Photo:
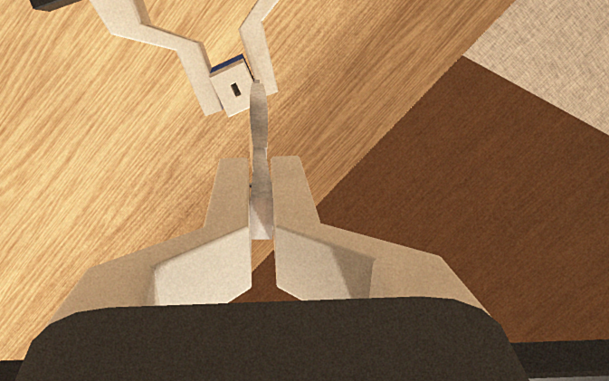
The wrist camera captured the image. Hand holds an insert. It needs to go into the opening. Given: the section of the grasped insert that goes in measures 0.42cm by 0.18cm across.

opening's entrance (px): (235, 89)
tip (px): (256, 85)
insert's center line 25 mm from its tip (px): (258, 120)
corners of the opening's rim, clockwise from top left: (230, 85), (235, 82), (241, 94), (235, 97)
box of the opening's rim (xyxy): [230, 82, 241, 97]
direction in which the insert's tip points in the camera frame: [-0.02, -0.54, 0.84]
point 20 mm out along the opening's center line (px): (236, 101)
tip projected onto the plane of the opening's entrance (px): (256, 82)
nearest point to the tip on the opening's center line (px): (236, 92)
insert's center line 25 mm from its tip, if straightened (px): (260, 100)

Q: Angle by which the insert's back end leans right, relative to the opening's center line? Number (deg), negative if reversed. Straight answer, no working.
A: -2

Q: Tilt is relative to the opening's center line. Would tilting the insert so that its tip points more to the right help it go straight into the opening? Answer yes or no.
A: no

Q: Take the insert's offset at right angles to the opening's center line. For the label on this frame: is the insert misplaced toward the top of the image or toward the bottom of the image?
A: Top

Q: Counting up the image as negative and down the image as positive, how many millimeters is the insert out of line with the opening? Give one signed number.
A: -2.3 mm

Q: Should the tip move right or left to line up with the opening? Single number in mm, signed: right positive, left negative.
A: -6.7

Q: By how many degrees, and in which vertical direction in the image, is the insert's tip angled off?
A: 14° up

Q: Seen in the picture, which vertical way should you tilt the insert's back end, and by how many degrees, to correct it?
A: Up, 14°

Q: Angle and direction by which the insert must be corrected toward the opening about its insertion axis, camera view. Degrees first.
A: 25° counterclockwise

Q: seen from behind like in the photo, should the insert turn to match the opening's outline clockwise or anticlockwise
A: anticlockwise
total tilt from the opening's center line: 14°
